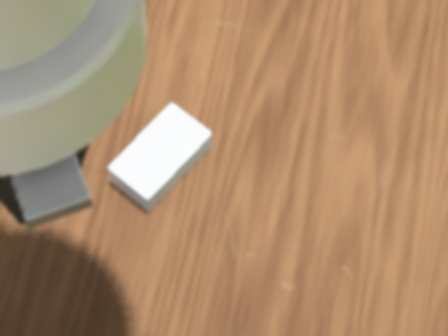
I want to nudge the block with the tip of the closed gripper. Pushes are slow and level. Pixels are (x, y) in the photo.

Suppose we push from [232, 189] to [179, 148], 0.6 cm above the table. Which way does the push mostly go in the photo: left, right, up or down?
left

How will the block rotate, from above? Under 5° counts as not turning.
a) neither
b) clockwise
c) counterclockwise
c
